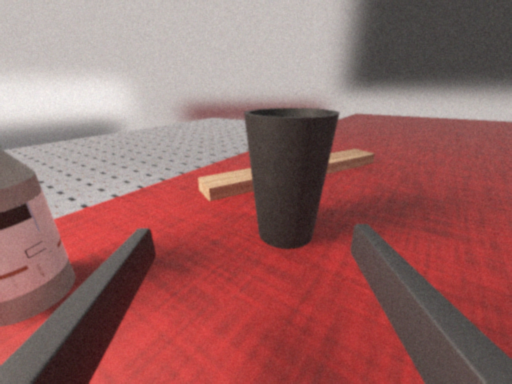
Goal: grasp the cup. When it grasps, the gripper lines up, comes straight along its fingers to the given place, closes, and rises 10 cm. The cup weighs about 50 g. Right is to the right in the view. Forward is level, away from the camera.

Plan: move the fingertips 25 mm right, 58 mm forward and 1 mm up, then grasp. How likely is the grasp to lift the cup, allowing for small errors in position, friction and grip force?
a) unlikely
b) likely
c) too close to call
a

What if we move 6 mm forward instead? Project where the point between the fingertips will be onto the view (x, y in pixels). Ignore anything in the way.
[253, 231]

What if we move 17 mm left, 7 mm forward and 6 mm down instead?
[215, 241]
